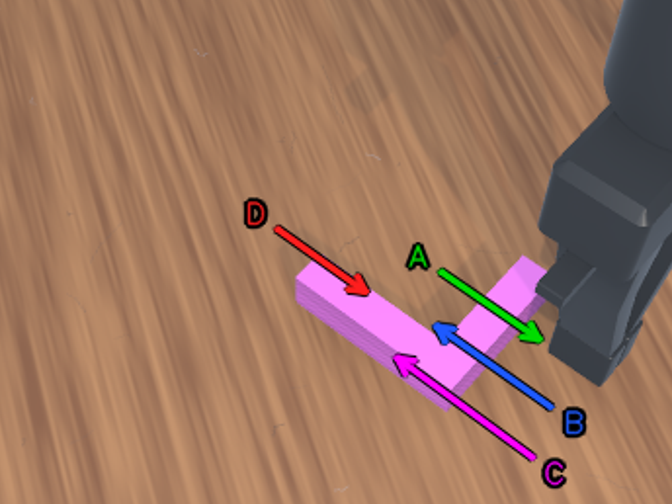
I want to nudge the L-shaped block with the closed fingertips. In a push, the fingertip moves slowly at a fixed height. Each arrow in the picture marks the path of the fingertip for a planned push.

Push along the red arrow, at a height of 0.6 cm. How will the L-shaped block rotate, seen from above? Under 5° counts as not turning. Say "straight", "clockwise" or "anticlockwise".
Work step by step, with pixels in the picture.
The push goes from (277, 229) to (365, 291).
In the picture, it goes mostly right.
The center of mass is at (428, 327). Projected to the push's height, it's at (427, 331).
The push's line passes through the center of mass.
Pushing right, through the center of mass, slides it with almost no turn.
Answer: straight
